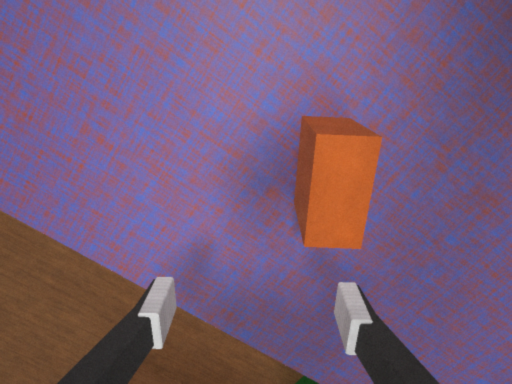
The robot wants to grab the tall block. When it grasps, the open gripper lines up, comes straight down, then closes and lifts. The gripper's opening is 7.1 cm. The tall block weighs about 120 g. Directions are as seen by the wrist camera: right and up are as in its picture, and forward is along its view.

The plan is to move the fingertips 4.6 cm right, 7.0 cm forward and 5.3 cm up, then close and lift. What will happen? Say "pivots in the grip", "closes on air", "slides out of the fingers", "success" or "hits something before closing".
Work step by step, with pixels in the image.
Open fingertips: (271, 180) and (378, 183)
Their height above the table: 2.1 cm
Way in: clear.
The fingers overlap it by 4.1 cm from their tips.
Width at the pads: 3.2 cm
Once gripped, the pads press on it head-on.
Weight: about 120 g
Center of mass: (328, 176), 0.7 cm horizontally from the middle of where it's gripped
The pads can hold that.
Answer: success
